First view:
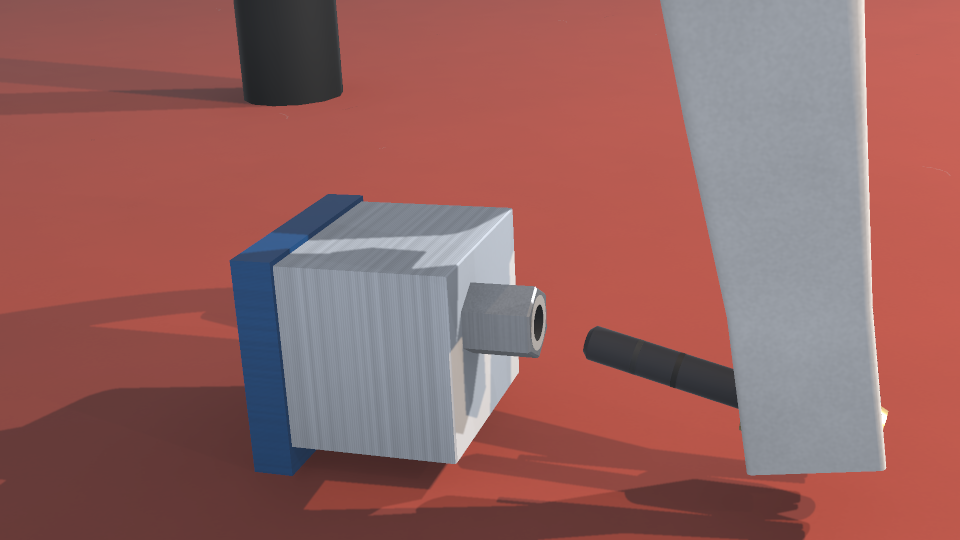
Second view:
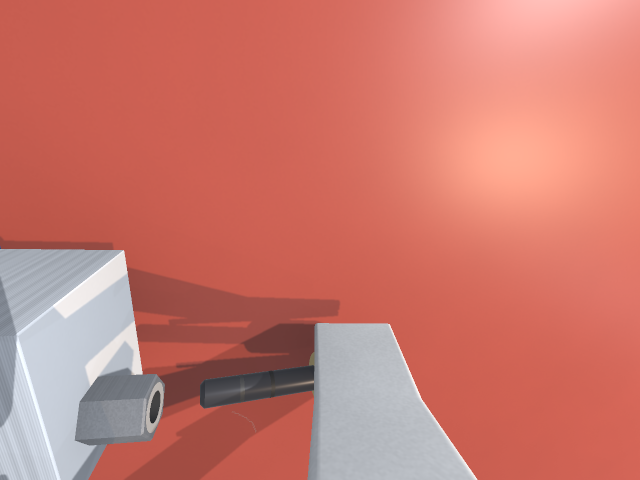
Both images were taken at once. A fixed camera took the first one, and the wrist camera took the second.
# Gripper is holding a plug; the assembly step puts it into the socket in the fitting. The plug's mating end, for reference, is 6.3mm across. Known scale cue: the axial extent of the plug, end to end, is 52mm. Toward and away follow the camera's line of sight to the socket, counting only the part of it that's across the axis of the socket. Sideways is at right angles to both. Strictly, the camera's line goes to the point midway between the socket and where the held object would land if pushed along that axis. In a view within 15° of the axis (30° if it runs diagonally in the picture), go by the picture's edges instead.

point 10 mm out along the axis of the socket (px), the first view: [592, 326]
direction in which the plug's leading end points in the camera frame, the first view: [-0.91, -0.29, 0.30]
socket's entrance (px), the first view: [538, 322]
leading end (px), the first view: [587, 341]
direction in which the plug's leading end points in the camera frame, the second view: [-0.93, -0.03, -0.38]

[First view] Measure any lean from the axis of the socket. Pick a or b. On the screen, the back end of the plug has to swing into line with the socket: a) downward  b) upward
b

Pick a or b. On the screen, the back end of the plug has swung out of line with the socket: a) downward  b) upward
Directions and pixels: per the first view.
a
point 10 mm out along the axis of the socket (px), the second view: [201, 403]

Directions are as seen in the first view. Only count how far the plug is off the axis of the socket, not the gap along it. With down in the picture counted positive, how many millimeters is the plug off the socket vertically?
3 mm

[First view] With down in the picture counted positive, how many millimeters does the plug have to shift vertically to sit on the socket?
-3 mm
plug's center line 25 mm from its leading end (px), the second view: [299, 379]
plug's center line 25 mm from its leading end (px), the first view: [722, 384]
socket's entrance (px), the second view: [155, 406]
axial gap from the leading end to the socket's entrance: 9 mm
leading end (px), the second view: [200, 394]

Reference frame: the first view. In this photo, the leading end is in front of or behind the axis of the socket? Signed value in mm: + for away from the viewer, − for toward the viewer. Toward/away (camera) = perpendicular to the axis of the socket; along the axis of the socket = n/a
1
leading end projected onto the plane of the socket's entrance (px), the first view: [538, 337]
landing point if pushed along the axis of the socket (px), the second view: [159, 396]
